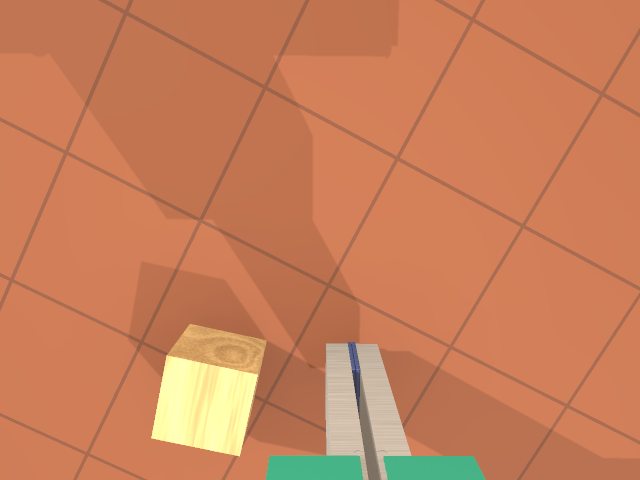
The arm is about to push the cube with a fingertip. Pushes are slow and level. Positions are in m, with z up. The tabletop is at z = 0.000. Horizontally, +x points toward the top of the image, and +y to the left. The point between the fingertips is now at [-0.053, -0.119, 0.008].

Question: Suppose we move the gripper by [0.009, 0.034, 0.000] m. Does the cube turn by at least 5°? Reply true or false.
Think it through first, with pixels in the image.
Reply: The push goes from [350, 372] to [233, 342].
In the image, it goes mostly left.
The center of mass is at [213, 385]. Projected to the push's height, it's at [215, 380].
The push's line passes above the center of mass.
Pushing left, above the center of mass, turns it counterclockwise.
Answer: true
